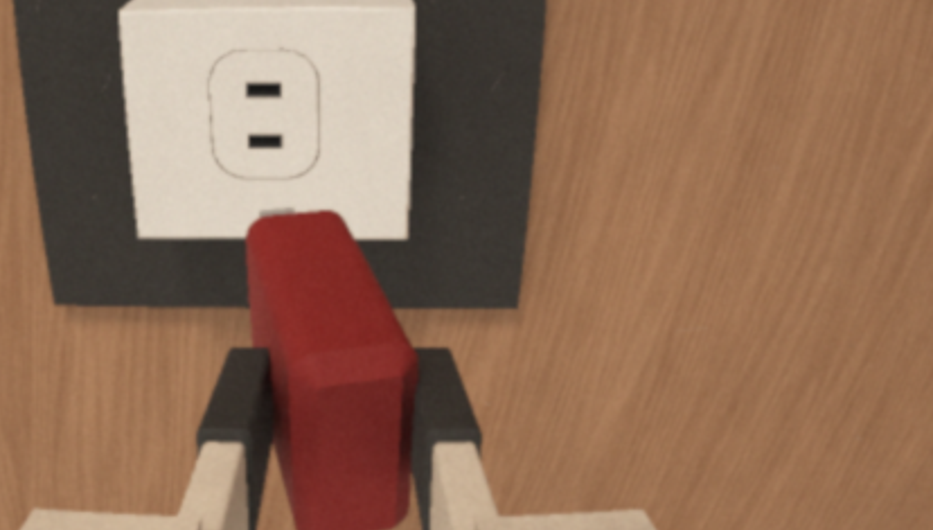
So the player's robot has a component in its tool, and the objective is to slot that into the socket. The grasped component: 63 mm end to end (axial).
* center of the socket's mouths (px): (264, 116)
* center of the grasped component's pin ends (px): (277, 242)
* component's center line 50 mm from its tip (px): (336, 402)
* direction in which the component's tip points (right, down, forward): [-0.23, -0.45, 0.87]
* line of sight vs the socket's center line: 19°
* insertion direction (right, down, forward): [0.00, -0.45, 0.89]
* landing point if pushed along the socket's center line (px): (291, 149)
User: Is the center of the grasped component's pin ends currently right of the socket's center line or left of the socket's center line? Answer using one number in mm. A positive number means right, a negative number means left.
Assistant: 8
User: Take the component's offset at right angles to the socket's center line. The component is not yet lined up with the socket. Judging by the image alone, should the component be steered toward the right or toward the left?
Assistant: Toward the left
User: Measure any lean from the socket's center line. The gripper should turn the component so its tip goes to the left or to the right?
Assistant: So the tip goes to the right.
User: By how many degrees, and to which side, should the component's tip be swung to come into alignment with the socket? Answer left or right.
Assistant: 13 degrees, right
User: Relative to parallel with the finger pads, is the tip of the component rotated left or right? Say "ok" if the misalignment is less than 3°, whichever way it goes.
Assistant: left
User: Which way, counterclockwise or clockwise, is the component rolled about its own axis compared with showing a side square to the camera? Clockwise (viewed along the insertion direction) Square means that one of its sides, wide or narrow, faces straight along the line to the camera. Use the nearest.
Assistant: clockwise
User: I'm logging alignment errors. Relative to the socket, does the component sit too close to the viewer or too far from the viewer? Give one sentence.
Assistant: It sits too far from the viewer.
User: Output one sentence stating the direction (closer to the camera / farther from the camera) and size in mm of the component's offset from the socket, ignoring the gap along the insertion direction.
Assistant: The component is 7 mm farther from the camera.
